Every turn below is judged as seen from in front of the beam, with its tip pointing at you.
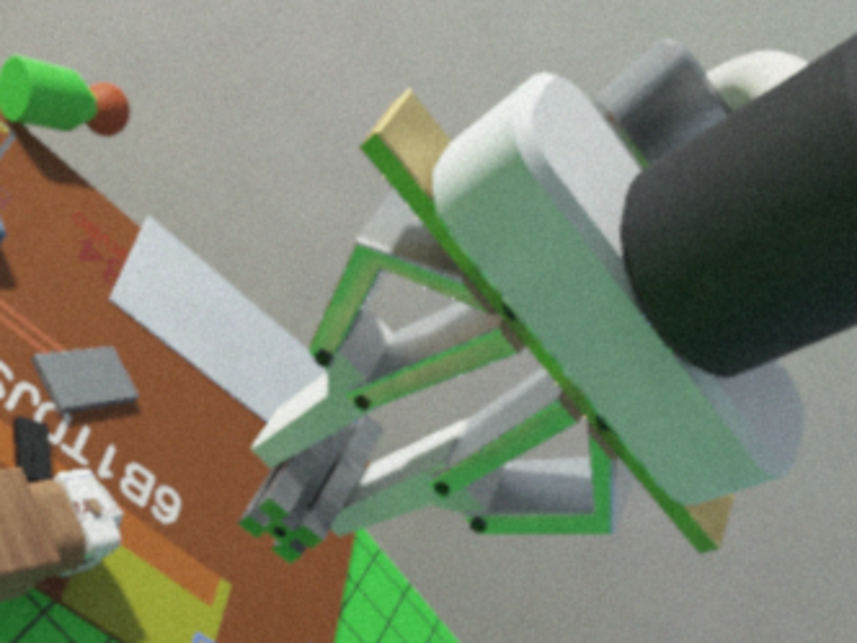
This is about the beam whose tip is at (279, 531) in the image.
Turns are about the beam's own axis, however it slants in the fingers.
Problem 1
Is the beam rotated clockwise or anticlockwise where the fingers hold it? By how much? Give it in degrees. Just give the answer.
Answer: Anticlockwise, 8.8°
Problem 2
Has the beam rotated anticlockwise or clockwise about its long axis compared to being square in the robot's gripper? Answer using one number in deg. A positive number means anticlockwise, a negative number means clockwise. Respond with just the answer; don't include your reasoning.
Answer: 8.8
